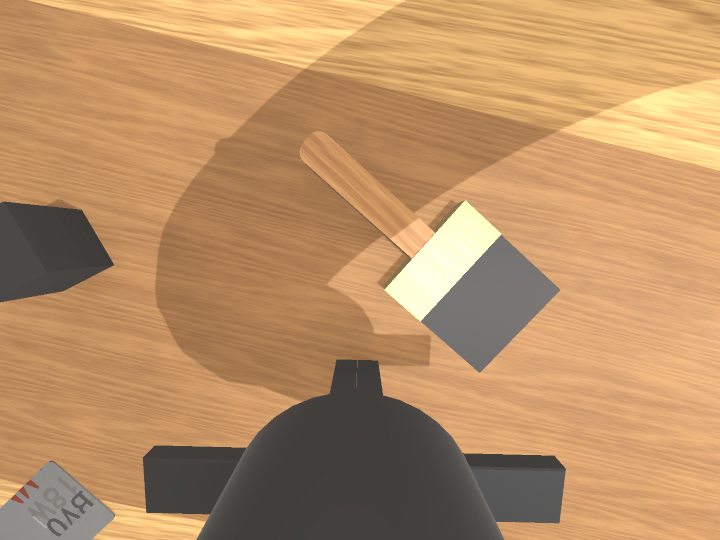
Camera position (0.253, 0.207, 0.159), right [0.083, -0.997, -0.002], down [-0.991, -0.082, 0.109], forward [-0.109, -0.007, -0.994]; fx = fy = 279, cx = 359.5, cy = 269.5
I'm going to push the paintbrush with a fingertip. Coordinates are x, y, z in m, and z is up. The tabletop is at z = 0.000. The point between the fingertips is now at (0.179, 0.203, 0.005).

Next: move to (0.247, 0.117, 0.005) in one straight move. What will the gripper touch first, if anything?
The paintbrush

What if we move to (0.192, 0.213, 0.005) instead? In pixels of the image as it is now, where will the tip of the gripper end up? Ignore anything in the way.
(341, 345)

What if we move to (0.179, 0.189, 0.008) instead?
(380, 372)

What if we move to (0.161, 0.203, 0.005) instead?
(354, 397)
